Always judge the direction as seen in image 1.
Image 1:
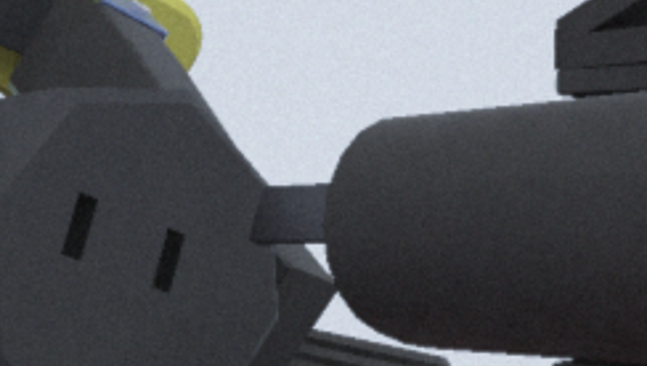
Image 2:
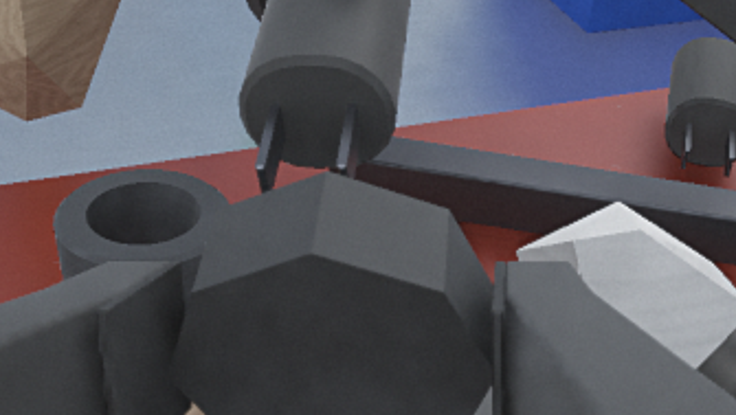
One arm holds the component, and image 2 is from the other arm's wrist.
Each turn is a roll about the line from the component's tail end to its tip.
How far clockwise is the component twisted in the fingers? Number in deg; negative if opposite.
19
